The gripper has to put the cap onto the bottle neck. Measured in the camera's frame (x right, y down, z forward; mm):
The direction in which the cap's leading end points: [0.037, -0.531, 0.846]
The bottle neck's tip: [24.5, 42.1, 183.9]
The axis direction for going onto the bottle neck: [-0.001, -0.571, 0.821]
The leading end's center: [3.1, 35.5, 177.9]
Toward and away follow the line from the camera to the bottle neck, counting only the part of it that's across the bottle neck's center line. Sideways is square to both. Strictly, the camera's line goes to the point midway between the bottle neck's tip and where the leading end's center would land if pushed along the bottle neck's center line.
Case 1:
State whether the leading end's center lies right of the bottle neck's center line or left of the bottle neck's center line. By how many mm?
20.3 mm left
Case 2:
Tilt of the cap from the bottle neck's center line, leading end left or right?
Right
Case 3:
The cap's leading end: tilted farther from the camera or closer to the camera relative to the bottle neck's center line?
Farther
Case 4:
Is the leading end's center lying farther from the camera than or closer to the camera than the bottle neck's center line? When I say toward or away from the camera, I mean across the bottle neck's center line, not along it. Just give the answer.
Closer
